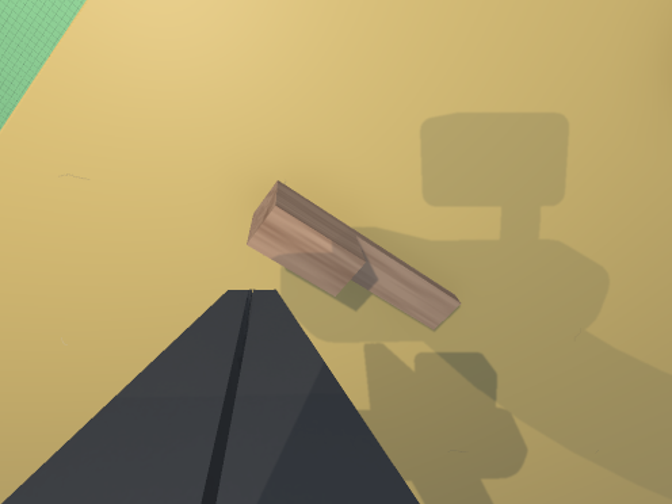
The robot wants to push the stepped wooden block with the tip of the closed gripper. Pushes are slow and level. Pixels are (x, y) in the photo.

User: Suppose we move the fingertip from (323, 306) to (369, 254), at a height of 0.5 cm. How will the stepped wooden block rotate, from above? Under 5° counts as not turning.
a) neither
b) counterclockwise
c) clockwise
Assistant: b
